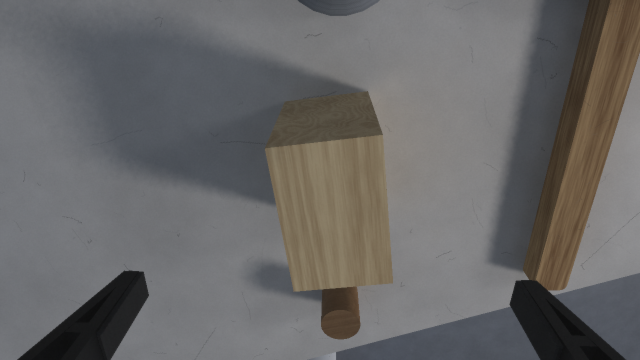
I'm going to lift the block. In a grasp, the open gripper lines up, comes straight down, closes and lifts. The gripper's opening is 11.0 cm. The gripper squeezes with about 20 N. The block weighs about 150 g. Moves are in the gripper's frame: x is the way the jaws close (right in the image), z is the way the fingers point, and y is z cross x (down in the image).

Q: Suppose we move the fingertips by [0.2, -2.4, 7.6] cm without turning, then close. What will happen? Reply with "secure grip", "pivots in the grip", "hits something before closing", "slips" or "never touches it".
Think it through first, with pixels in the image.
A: Open fingertips: [213, 130] and [459, 133]
Their height above the table: 4.9 cm
Way in: clear.
The fingers overlap it by 2.4 cm from their tips.
Width at the pads: 4.6 cm
Once gripped, the pads press on it head-on.
Weight: about 150 g
Center of mass: [333, 183], 3.4 cm horizontally from the middle of where it's gripped
The pads can hold that.
Answer: secure grip

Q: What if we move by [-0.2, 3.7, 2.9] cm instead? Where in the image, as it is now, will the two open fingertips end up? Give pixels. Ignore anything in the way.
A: [187, 307] and [458, 314]

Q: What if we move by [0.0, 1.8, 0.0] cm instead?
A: [157, 328] and [499, 337]

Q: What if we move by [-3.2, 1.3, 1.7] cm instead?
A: [85, 279] and [392, 286]

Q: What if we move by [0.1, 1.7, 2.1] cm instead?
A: [181, 281] and [482, 288]

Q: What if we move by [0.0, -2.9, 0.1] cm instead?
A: [130, 196] and [532, 204]

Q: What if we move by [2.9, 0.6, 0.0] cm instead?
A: [243, 300] and [605, 309]
